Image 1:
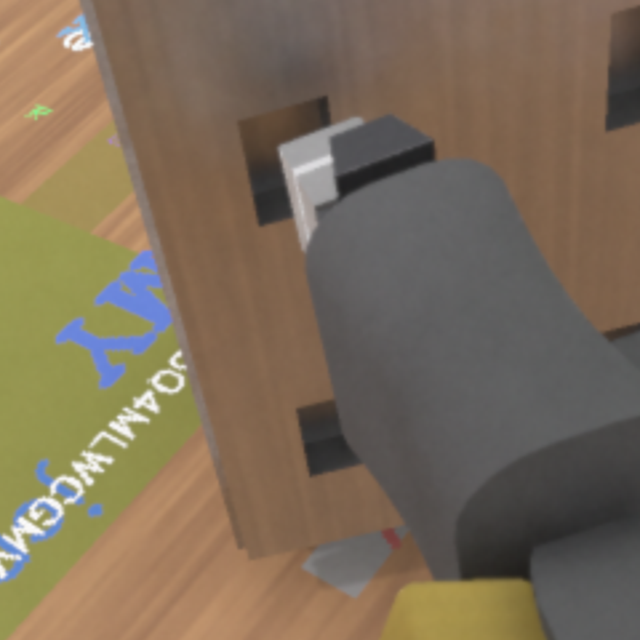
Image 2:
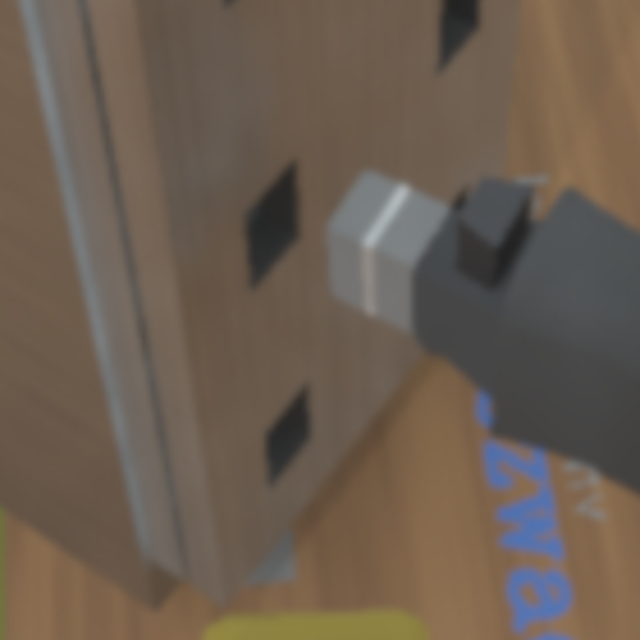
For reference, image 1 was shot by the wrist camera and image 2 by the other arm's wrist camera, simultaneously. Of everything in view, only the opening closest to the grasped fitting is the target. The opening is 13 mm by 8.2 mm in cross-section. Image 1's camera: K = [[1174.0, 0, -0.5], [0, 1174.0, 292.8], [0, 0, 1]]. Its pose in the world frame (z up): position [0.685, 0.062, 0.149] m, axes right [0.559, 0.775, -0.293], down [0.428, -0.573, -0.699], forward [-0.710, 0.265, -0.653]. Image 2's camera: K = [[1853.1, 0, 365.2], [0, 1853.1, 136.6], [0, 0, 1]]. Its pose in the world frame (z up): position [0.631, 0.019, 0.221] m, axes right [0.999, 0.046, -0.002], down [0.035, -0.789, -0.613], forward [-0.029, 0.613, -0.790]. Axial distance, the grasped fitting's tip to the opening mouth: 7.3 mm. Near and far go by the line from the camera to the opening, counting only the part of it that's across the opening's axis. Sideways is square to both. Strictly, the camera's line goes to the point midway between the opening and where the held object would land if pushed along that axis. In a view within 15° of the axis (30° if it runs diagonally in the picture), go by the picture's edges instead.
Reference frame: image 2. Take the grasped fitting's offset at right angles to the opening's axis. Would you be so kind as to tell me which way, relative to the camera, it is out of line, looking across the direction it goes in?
Toward the camera
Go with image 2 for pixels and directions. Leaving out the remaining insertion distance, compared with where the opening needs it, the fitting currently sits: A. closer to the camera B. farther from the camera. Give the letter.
A
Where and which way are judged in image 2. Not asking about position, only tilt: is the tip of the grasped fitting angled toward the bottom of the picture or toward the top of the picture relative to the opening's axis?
Down
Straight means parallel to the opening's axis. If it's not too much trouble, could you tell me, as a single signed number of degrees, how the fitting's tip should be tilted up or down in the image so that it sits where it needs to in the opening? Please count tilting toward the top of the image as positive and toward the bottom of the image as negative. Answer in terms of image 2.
+5°
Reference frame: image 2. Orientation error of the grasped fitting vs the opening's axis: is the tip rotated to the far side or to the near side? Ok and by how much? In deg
Near side, 3 degrees
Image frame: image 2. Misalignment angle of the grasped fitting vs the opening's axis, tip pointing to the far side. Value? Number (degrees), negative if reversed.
-3
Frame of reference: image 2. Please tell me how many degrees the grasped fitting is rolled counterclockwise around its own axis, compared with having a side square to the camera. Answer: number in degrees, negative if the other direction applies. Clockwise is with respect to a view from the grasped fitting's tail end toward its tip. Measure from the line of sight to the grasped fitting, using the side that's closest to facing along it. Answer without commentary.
-29
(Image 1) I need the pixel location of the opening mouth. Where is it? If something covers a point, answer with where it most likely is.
[291, 164]
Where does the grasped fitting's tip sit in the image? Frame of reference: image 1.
[327, 181]
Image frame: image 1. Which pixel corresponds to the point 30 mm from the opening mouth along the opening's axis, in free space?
[393, 400]
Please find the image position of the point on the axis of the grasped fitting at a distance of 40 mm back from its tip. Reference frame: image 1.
[565, 554]
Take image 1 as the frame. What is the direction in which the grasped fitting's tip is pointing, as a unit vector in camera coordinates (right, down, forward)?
[-0.15, -0.64, 0.75]
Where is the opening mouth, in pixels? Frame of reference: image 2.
[273, 226]
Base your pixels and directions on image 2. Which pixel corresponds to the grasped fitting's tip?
[346, 232]
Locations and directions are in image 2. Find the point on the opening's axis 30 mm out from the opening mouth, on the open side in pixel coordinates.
[546, 383]
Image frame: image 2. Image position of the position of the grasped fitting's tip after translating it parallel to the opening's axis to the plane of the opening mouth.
[282, 196]
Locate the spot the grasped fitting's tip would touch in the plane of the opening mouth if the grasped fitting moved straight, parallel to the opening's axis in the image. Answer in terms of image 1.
[305, 134]
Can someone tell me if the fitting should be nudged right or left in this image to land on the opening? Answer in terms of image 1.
It should be nudged left.
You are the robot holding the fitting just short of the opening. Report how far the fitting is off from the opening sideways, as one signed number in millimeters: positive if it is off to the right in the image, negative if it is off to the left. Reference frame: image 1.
+2.2 mm
